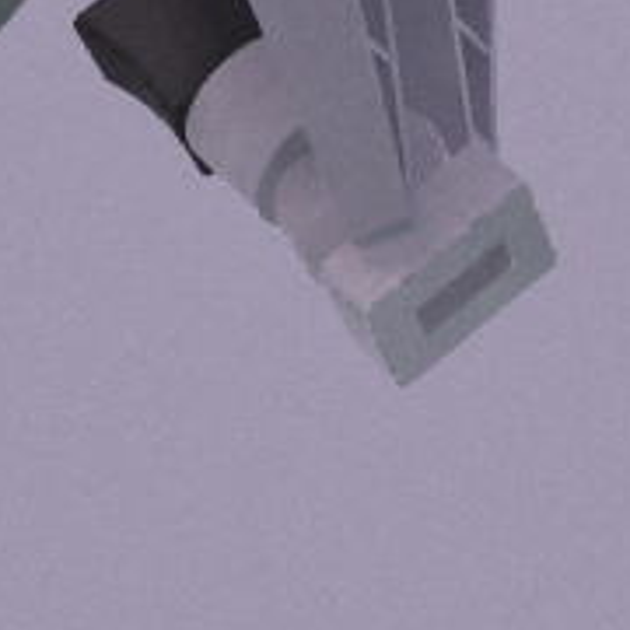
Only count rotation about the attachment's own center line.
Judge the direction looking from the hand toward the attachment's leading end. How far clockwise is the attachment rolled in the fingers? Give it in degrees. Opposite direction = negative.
-16
